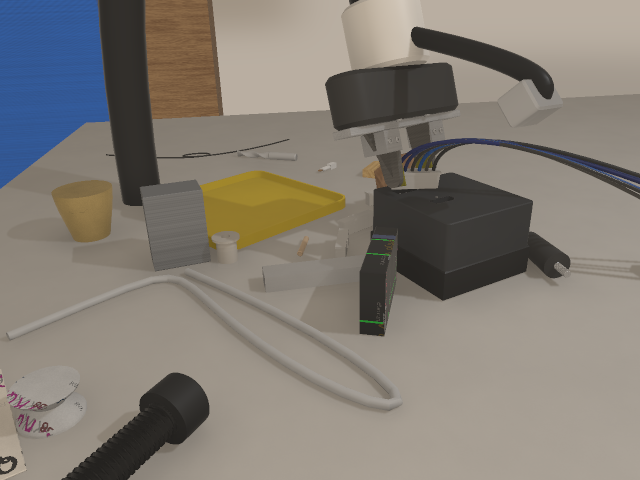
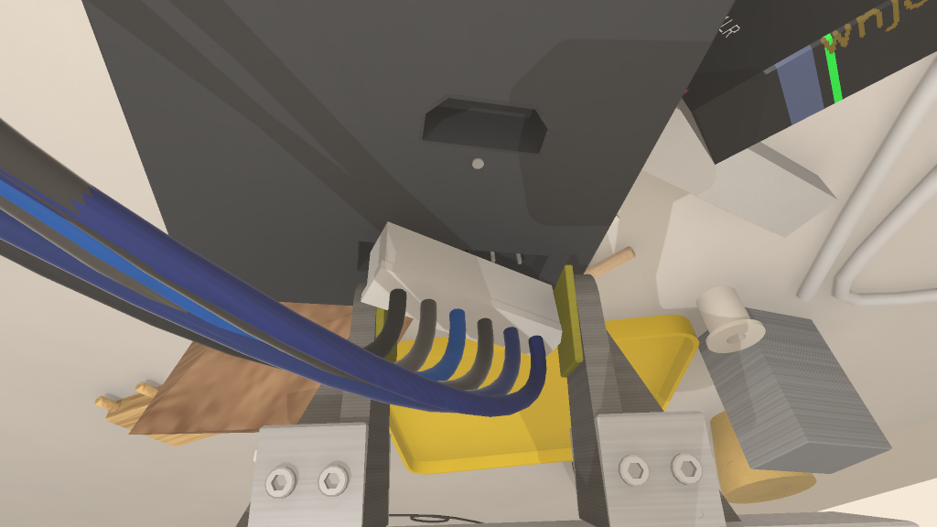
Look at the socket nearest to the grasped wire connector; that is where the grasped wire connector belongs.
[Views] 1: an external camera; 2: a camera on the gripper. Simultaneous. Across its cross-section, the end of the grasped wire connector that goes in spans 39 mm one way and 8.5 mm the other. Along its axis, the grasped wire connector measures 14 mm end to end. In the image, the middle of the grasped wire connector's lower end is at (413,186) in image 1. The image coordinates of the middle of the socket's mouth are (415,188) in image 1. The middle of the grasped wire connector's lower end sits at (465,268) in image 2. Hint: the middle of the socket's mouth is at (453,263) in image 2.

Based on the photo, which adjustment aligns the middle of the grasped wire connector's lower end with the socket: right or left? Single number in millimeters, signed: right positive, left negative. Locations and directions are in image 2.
-2.5

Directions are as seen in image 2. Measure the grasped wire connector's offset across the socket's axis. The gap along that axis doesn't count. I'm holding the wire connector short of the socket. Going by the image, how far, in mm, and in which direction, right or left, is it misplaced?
2.5 mm, right

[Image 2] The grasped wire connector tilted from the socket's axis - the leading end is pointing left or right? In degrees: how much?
1.1° left

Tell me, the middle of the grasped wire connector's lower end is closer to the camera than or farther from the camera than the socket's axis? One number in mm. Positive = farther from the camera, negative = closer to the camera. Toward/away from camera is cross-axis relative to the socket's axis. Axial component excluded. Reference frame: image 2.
0.0

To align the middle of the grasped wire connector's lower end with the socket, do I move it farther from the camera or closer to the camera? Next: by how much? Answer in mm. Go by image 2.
0.0 mm

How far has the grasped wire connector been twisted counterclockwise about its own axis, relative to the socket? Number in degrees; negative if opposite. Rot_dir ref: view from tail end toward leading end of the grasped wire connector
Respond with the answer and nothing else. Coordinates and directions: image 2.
-19.9

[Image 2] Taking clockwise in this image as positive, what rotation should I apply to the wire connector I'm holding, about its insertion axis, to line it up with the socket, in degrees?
-19.9°

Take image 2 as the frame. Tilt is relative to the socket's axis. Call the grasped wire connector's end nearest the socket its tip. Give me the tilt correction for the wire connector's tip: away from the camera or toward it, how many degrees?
Toward the camera, 7.8°

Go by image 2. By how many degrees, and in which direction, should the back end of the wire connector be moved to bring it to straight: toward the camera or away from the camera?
7.8°, away from the camera

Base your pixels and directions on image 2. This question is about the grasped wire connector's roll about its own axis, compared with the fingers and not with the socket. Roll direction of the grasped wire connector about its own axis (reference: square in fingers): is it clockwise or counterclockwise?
Clockwise

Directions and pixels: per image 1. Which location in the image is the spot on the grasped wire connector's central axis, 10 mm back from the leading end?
(414,175)

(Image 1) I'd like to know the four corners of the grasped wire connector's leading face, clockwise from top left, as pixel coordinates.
(388,185), (434,184), (437,188), (391,189)

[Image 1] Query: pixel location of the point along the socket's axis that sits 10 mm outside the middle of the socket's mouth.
(415,176)

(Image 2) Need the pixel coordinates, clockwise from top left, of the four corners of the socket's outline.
(358,241), (548,255), (536,283), (357,271)

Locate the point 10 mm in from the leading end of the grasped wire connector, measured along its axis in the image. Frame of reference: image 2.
(469,302)

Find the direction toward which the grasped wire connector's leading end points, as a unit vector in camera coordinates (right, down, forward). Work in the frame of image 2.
[-0.08, -0.66, 0.75]

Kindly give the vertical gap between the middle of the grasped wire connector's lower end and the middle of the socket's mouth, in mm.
1.7

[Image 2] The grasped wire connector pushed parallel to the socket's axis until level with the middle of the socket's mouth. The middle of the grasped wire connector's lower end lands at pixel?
(464,262)

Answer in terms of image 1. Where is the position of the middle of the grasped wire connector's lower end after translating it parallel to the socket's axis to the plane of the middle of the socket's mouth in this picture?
(413,188)

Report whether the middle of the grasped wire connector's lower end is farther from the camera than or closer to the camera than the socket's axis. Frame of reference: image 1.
Closer

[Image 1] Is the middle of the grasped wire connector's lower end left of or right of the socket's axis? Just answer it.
Left
